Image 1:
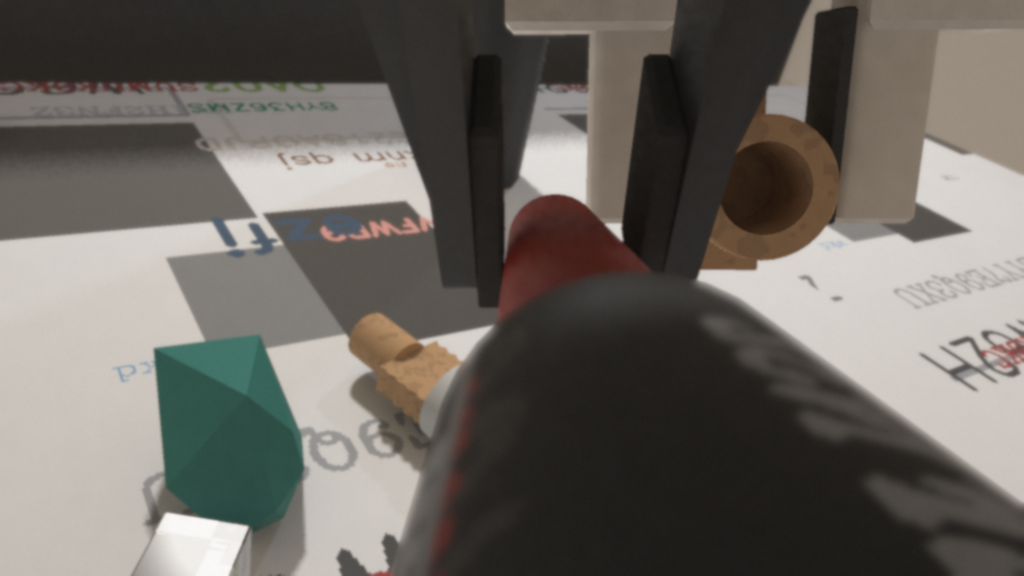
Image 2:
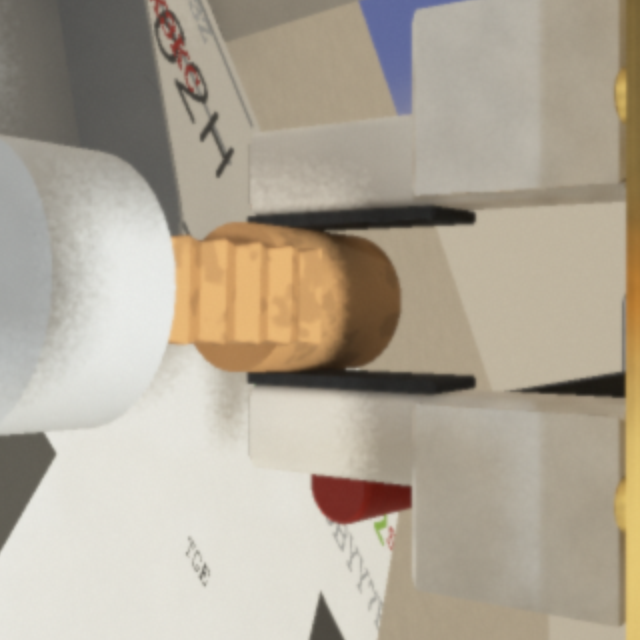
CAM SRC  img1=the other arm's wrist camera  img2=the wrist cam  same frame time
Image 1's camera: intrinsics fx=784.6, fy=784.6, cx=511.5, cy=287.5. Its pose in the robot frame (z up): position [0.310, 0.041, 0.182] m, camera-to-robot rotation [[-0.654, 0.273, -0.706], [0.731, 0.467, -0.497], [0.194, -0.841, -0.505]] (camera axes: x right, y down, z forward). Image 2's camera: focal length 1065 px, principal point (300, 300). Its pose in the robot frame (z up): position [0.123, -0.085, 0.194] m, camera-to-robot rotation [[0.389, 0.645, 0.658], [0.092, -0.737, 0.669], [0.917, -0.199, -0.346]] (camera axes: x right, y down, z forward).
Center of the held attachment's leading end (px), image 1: (765, 188)
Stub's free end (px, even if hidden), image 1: (554, 240)
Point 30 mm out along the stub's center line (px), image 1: (546, 215)
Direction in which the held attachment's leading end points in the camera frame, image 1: [-0.04, 0.18, -0.98]
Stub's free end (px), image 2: (337, 486)
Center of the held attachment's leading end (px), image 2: (348, 302)
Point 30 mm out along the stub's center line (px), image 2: (179, 519)
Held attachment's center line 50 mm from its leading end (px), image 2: (30, 287)
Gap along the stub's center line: 5 mm
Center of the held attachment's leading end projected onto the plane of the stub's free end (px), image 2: (369, 302)
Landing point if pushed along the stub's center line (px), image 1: (778, 191)

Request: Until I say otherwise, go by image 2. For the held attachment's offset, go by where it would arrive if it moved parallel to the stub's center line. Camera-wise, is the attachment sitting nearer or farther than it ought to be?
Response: nearer

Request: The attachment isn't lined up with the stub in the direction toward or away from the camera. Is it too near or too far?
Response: Too near

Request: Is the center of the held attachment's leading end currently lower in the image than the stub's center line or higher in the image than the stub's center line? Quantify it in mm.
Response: Higher, 25 mm

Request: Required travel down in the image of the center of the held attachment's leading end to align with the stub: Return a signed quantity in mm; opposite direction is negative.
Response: 25

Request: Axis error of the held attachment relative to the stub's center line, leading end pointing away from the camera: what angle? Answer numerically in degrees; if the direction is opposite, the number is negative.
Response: 0
